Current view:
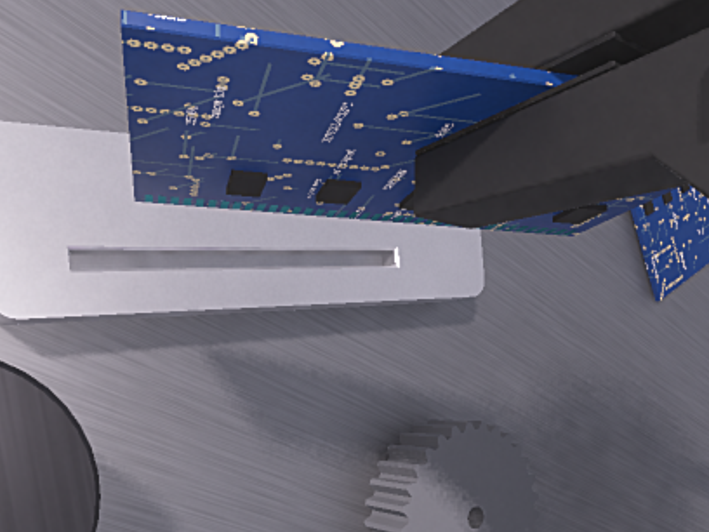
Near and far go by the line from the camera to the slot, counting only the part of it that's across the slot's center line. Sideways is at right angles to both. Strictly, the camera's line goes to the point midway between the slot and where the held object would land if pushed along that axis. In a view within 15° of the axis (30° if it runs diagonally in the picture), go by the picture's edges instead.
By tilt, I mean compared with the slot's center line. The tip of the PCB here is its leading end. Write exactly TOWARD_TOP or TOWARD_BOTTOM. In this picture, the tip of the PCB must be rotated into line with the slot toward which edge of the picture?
TOWARD_TOP

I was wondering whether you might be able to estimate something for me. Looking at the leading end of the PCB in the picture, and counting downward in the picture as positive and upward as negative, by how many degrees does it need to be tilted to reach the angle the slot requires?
-10°

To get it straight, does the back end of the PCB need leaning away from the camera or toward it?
Away from the camera

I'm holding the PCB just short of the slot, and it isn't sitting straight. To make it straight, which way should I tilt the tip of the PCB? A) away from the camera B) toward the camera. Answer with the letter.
B

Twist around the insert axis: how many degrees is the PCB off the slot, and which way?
8°, clockwise

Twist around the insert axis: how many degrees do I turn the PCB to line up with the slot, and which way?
8°, counterclockwise

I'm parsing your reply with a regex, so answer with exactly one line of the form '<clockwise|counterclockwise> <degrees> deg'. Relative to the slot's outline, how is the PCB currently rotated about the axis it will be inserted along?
clockwise 8 deg
